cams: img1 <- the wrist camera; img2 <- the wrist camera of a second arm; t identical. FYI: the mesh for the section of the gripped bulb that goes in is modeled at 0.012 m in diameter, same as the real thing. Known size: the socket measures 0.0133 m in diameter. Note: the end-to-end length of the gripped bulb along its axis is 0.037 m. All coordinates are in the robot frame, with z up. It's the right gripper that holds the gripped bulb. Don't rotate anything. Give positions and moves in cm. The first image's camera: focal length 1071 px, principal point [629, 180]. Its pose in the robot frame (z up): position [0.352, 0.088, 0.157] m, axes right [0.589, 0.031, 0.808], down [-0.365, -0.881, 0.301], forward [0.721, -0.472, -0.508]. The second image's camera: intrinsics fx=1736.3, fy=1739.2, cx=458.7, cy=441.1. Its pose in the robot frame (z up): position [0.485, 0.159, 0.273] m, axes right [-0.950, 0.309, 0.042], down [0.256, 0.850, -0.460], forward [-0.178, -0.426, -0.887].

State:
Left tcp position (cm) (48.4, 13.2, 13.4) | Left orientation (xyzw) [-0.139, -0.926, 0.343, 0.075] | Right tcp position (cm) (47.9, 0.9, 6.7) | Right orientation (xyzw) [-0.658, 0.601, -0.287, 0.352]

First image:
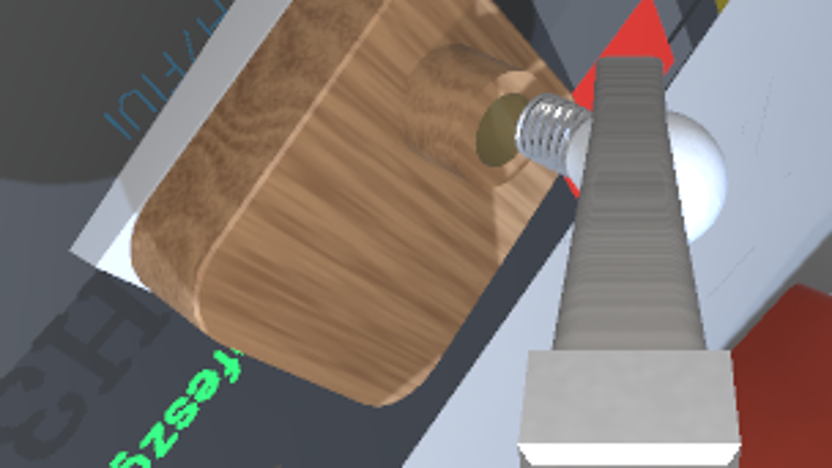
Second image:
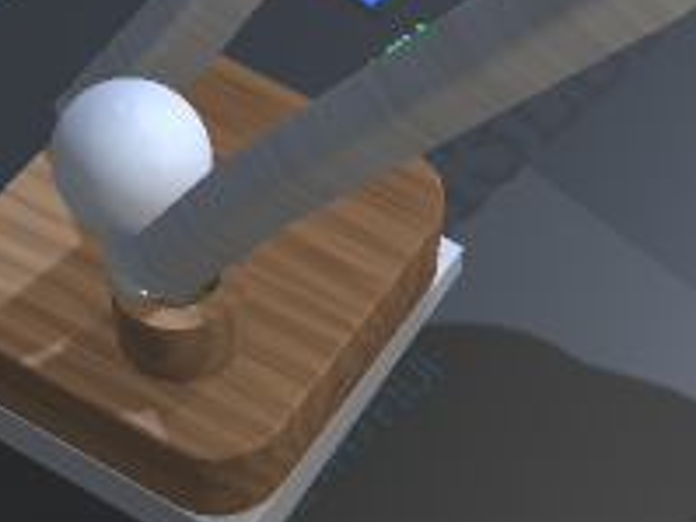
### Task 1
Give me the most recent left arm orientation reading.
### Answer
[-0.139, -0.926, 0.343, 0.075]
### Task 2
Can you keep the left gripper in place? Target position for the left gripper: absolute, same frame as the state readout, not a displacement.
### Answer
(48.4, 13.2, 13.4)
